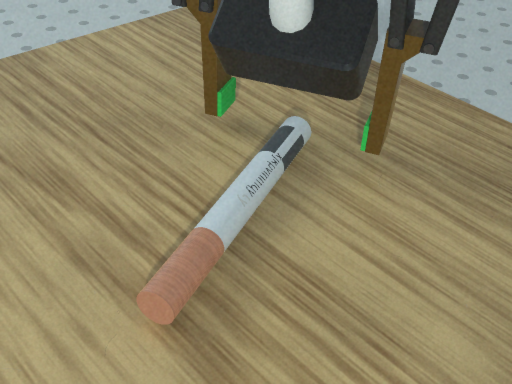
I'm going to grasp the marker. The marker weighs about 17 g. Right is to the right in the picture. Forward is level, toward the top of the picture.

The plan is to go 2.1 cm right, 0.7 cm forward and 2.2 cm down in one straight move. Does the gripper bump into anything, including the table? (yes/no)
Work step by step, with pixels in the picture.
Path of the gripper's tip: (294, 124) to (328, 153)
Height above the table: 0.9 cm to -1.4 cm
After 1.3 cm, a finger hits the table at (246, 112).
Answer: yes
